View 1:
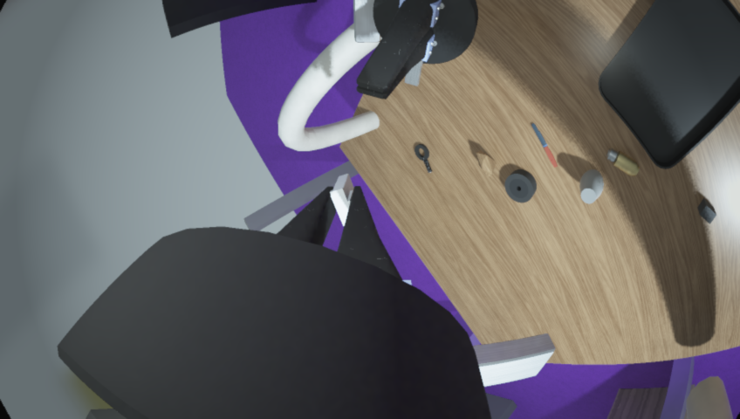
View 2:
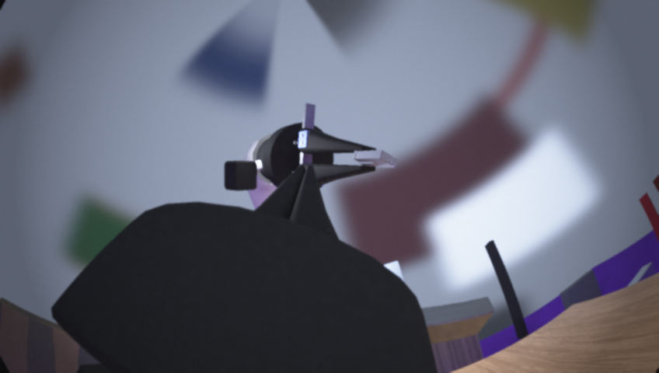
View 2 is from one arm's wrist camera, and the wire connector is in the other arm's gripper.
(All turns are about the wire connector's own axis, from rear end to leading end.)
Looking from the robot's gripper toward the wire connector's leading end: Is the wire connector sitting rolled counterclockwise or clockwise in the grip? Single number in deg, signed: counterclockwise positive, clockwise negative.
+17
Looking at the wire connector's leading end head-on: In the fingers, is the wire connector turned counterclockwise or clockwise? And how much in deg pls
17° clockwise
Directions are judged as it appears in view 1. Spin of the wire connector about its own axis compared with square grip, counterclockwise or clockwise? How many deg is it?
17° counterclockwise
